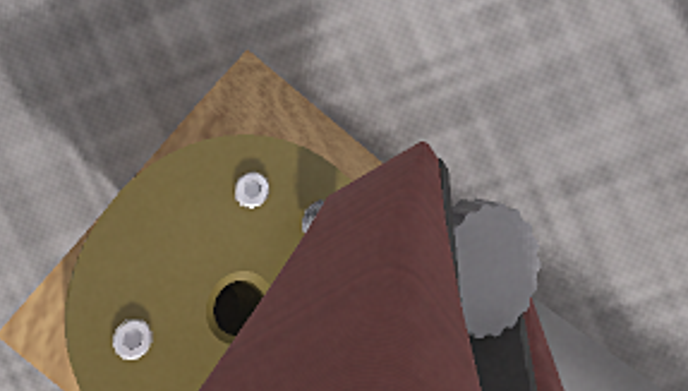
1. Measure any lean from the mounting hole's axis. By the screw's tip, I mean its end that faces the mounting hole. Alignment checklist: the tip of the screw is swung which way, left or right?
left
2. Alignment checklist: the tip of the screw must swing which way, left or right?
right
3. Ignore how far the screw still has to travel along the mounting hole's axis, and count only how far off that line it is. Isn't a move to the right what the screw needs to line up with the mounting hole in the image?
No
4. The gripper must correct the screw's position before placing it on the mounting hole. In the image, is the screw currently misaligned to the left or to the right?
To the right
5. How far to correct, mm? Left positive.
9.7 mm
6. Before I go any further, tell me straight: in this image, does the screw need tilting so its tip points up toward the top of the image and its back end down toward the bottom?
No
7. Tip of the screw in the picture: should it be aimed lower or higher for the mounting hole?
lower
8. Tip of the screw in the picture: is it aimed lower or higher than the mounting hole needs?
higher
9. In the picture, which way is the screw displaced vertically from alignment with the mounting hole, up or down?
Up
